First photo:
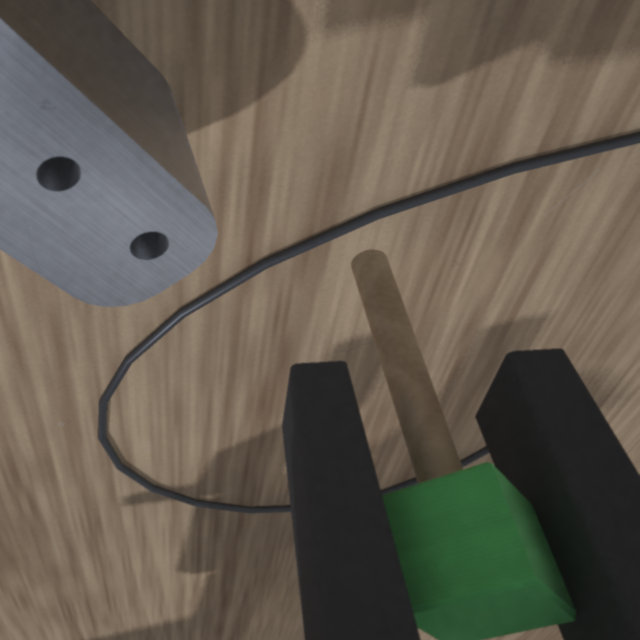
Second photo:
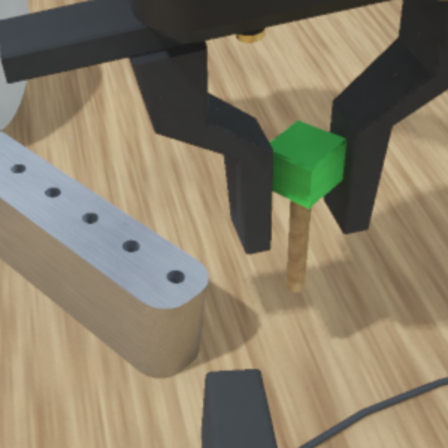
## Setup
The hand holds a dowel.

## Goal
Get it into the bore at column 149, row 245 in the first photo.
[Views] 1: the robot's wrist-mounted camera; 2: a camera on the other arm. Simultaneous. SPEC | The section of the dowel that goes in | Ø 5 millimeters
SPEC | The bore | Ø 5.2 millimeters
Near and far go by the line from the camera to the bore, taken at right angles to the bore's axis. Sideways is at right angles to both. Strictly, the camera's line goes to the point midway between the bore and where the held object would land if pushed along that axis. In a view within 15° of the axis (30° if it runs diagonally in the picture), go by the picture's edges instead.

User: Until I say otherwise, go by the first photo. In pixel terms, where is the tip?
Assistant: (367, 259)
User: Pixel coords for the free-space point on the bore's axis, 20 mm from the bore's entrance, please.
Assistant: (179, 371)
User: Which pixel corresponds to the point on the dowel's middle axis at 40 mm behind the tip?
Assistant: (461, 539)
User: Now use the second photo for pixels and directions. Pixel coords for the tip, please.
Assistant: (295, 286)
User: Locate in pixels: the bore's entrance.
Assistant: (175, 276)
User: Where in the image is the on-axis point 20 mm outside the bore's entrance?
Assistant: (180, 222)
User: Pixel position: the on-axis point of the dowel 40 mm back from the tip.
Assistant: (302, 170)
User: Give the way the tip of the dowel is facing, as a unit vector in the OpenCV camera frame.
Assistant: [0.17, 0.70, 0.70]
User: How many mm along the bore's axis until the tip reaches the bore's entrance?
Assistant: 0.4 mm
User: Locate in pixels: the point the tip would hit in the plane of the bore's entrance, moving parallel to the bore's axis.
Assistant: (295, 287)
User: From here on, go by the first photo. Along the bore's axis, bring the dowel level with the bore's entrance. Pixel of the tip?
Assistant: (366, 257)
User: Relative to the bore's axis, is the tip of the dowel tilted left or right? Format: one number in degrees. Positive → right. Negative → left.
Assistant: 7
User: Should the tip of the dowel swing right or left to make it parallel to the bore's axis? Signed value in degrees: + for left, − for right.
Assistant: 7
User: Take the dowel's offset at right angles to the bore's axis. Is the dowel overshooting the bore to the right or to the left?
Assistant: right
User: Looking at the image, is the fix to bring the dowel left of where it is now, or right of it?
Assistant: The fix is to bring it left.
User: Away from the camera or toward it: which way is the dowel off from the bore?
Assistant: away
